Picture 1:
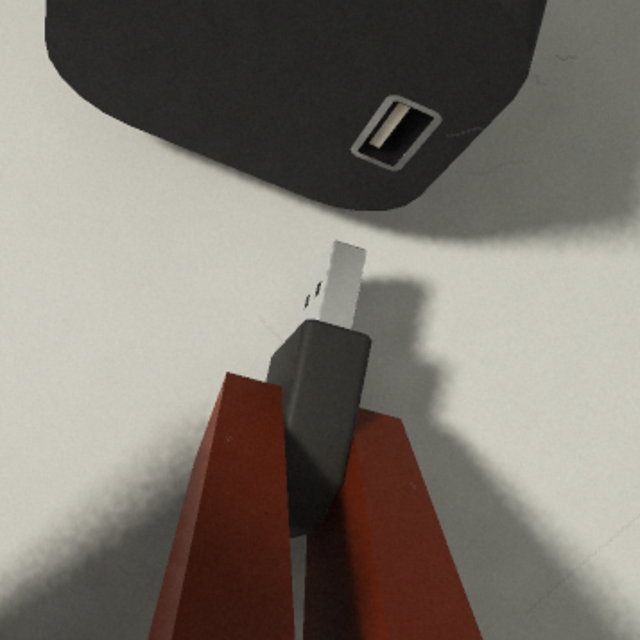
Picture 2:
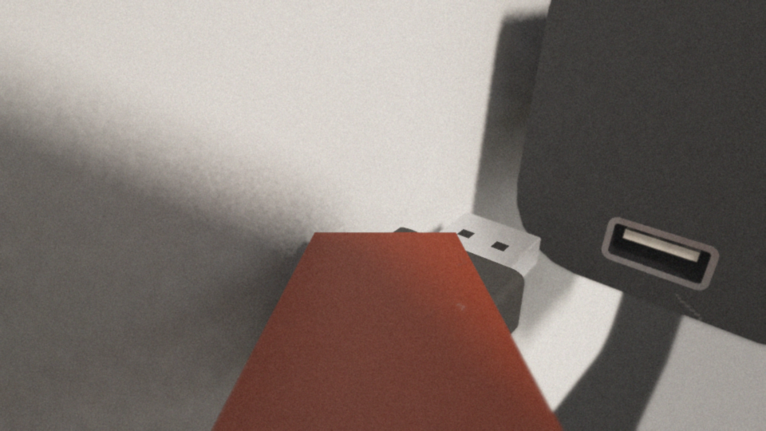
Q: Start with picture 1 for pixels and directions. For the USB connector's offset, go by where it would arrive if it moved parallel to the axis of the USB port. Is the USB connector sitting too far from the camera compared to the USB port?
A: Yes

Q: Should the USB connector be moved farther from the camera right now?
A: No

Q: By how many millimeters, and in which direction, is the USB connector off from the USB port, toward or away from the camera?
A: 19.2 mm away from the camera

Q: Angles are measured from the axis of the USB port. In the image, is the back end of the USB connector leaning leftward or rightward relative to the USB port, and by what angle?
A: Rightward, 4°

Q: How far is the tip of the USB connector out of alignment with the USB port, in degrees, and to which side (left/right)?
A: 4 degrees, left

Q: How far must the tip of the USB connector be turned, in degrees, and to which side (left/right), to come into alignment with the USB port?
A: 4 degrees, right

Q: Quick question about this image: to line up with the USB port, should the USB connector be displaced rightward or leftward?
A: It should be displaced rightward.

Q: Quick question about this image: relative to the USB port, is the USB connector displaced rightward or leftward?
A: It's displaced leftward.

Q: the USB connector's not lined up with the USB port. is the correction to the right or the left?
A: to the right
